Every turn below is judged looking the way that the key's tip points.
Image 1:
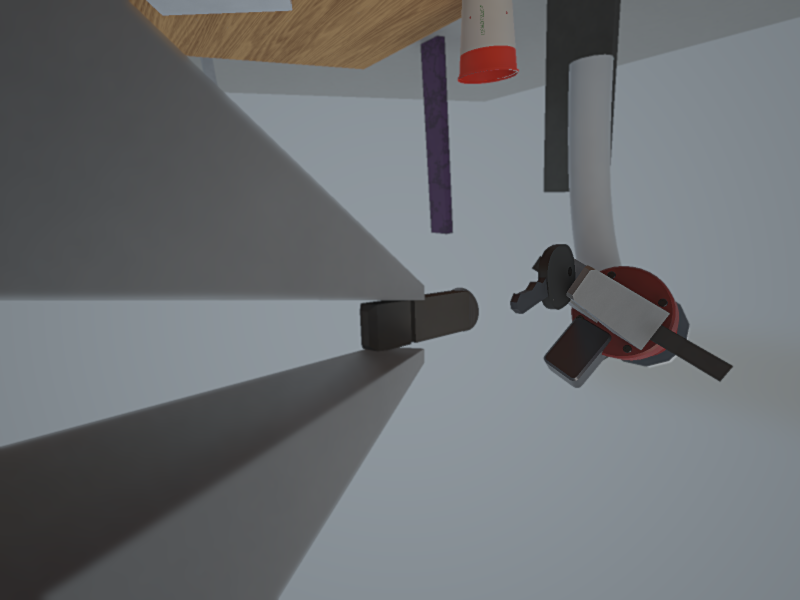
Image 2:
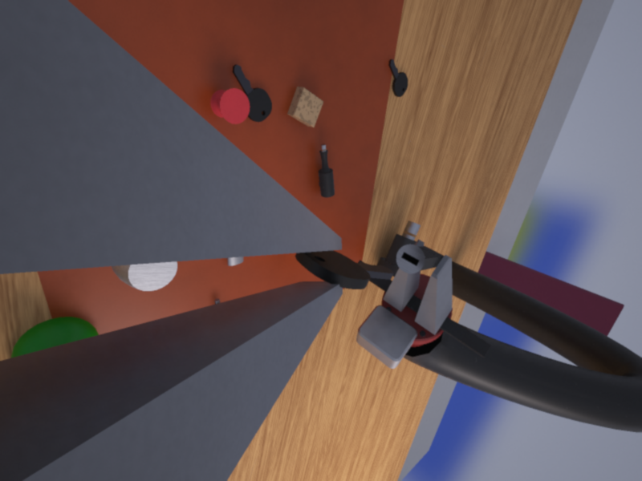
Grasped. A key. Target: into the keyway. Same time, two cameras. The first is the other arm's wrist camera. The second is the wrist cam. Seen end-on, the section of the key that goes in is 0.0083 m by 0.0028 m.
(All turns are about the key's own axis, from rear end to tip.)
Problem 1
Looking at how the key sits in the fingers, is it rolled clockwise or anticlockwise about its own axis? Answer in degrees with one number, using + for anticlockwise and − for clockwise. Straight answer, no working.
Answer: -27
